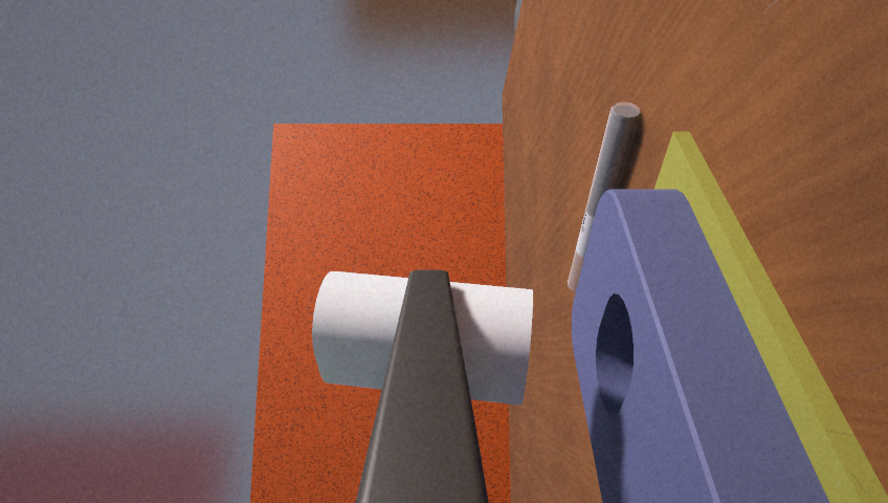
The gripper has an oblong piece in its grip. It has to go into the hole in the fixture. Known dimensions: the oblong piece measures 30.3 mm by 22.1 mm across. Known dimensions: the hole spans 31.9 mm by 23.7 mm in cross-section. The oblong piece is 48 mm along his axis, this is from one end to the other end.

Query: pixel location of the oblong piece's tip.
(526, 348)
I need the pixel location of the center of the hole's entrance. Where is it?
(612, 355)
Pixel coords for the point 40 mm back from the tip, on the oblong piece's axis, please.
(361, 330)
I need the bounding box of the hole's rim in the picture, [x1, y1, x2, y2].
[596, 293, 633, 416]
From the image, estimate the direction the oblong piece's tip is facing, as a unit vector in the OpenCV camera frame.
[0.99, 0.09, -0.11]
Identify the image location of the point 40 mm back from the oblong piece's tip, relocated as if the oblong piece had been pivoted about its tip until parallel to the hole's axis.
(357, 348)
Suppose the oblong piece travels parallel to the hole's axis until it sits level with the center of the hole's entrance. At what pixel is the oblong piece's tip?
(611, 348)
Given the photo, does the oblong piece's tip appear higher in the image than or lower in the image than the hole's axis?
Higher
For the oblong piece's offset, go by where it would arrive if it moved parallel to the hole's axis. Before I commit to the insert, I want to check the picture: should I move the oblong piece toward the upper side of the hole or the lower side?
Move it toward the lower side in the picture.
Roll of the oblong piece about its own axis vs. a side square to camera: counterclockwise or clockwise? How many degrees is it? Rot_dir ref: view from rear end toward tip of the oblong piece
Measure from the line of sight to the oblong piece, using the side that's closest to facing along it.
Counterclockwise, 36°
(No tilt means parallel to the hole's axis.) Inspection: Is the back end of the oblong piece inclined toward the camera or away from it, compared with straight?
The back end is inclined 5° away from the camera.
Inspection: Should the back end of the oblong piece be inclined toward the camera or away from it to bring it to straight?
The back end should be inclined 5° toward the camera.
